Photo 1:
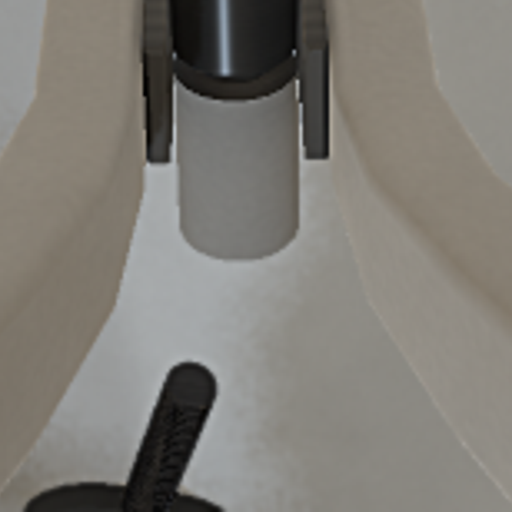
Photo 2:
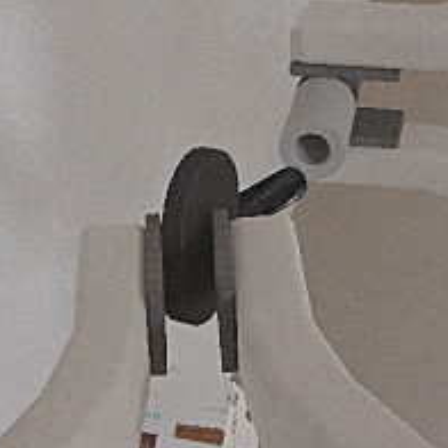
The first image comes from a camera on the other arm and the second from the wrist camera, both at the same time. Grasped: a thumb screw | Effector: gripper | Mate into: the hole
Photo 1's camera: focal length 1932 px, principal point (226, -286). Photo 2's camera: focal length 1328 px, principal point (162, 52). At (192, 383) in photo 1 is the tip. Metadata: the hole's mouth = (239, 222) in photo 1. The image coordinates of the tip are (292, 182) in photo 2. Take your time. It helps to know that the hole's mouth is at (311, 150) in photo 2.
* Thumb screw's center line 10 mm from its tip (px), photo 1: (163, 457)
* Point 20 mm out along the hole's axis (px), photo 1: (245, 443)
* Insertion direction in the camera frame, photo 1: [-0.02, -0.92, -0.39]
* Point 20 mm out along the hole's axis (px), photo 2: (287, 237)
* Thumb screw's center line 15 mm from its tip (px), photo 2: (235, 216)
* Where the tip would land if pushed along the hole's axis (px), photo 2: (309, 124)
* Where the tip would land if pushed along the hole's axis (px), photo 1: (186, 221)
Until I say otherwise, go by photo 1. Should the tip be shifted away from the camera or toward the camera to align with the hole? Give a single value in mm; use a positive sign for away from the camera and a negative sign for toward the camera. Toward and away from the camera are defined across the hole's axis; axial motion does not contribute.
0
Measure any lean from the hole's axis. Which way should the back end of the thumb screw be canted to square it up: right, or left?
It should be canted right.
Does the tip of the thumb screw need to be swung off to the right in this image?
No.
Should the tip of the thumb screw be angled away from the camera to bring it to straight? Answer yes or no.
yes
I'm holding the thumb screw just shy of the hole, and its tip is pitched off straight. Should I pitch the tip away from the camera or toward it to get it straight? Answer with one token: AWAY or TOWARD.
AWAY
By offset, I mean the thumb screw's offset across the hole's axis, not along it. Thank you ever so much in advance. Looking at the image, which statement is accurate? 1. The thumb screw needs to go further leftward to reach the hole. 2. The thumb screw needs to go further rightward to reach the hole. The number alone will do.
2
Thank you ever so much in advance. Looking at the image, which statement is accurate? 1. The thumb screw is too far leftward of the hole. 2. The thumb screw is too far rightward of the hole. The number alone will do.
1
